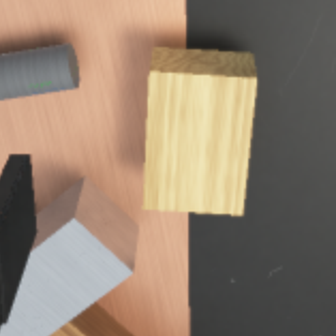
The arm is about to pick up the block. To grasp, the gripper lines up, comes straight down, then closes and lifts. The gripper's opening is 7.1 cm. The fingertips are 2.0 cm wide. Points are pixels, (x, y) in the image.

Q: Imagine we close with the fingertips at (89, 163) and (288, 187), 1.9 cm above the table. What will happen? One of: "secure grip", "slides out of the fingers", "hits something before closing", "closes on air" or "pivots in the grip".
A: secure grip
